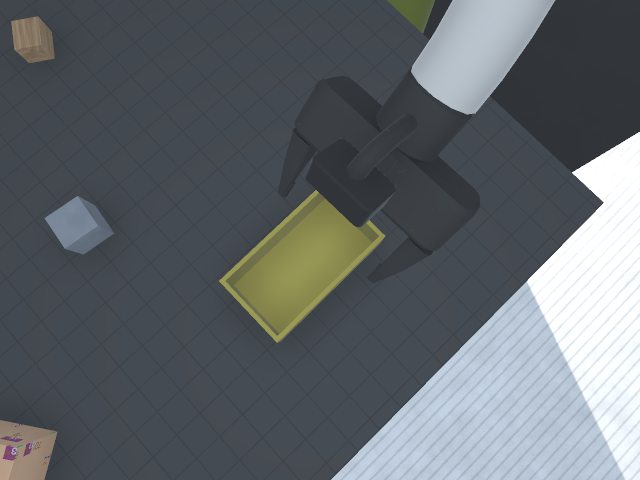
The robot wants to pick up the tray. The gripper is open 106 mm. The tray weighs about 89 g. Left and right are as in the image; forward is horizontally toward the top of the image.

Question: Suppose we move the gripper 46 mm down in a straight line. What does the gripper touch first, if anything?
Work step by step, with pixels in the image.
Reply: Path of the gripper's tip: (325, 236) to (324, 244)
Height above the table: 36 mm to -10 mm
After 34 mm, a finger hits the table at (287, 205).
Answer: The table
